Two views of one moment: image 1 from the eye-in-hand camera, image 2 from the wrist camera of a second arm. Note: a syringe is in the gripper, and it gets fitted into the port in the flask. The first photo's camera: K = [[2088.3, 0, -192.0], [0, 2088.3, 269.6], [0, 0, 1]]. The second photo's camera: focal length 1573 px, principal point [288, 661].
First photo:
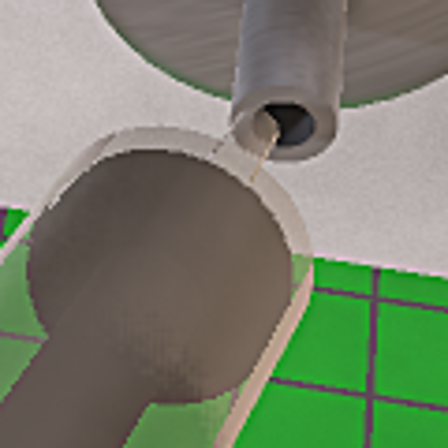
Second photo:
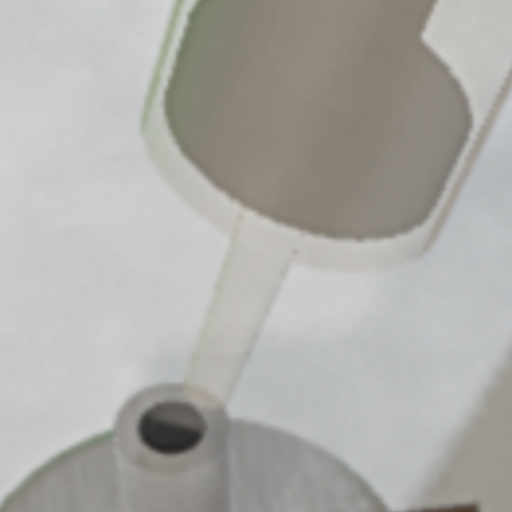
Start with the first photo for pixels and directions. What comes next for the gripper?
Swing the syringe's rear end 13.6° right and 15.2° to the far side, pivoting on its tip. Shift the syringe 2.4 mm right and 2.4 mm to the far side. Then slide it straight in.
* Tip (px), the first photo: [257, 128]
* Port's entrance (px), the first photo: [283, 124]
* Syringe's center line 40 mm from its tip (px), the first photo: [109, 353]
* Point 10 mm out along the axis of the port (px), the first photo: [276, 200]
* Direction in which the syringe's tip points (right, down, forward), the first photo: [0.45, -0.49, 0.74]
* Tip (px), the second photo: [206, 390]
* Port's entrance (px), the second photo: [171, 427]
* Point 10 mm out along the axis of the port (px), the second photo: [163, 348]
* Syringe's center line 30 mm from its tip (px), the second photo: [327, 85]
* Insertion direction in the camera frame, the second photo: [0.00, 0.50, 0.86]
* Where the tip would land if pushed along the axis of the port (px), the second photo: [208, 414]
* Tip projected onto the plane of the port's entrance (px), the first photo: [259, 104]
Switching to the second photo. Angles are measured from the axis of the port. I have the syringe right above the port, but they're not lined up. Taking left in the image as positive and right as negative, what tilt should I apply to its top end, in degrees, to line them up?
19.5°
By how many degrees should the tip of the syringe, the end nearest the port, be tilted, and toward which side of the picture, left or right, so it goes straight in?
19.5° to the right
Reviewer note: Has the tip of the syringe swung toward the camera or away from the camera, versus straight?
The tip has swung 5.7° toward the camera.
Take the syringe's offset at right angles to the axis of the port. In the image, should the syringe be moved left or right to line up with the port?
Left
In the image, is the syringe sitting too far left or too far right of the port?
Right
